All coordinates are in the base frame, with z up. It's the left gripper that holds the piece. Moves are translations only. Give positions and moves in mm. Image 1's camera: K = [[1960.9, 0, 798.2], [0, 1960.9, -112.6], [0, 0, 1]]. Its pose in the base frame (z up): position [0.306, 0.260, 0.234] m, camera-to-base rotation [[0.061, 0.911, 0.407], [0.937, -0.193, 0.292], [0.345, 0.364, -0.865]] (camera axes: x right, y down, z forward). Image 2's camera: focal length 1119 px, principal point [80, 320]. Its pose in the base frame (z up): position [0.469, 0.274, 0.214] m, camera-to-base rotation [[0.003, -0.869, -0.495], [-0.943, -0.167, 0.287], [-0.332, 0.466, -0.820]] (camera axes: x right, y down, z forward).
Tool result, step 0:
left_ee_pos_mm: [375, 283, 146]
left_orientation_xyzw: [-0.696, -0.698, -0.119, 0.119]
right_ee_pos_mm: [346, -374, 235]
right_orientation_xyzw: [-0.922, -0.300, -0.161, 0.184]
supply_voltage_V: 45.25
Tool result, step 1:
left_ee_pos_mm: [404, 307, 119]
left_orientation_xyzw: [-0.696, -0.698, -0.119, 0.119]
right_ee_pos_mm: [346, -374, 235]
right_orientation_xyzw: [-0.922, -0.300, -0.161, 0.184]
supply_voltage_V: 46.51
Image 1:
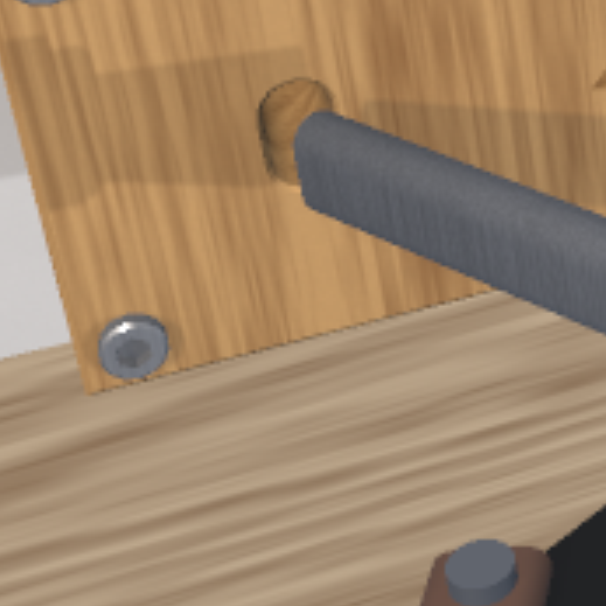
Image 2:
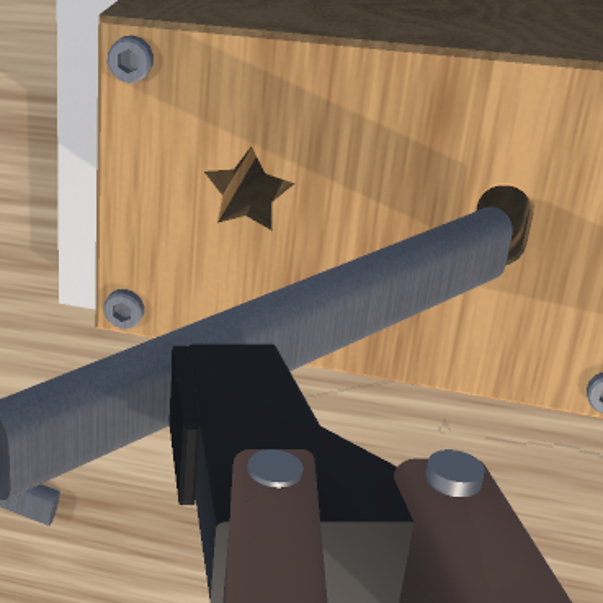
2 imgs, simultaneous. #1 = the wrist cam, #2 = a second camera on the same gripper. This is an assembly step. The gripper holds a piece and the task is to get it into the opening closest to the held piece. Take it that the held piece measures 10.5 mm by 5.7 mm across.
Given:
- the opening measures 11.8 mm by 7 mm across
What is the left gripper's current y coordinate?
307
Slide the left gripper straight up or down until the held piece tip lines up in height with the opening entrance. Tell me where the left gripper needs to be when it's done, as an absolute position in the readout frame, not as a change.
[404, 307, 113]
